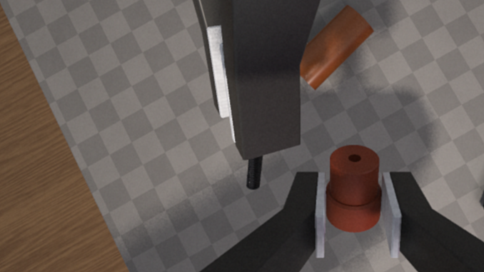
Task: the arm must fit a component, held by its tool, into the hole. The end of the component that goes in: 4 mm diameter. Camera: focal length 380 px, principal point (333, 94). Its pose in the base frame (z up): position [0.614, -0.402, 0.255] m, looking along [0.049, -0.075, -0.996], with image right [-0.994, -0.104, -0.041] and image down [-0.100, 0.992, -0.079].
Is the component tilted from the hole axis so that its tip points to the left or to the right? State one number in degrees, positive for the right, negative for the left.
-9.4

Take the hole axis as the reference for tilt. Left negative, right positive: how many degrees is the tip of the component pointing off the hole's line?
-9.4°
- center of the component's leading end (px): (253, 186)
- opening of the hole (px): (354, 158)

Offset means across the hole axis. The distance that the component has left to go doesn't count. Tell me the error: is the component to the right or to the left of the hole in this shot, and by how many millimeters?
To the left, 31.6 millimeters

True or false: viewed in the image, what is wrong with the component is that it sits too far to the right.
False
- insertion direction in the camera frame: [0.00, 0.90, 0.45]

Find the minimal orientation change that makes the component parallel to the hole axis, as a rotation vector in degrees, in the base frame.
[-5, 4, 8]

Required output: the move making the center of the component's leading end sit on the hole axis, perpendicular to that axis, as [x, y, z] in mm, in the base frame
[-28.9, -10.8, -14.1]
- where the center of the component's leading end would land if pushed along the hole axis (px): (253, 188)

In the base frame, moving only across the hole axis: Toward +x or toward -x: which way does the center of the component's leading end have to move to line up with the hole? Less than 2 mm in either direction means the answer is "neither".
-x
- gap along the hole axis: 1.0 mm
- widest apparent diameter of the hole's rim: 13 px
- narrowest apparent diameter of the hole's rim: 8 px
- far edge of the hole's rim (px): (353, 154)

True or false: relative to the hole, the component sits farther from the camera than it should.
False

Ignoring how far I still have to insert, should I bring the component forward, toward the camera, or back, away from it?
I should bring it back.
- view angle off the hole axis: 54.1°
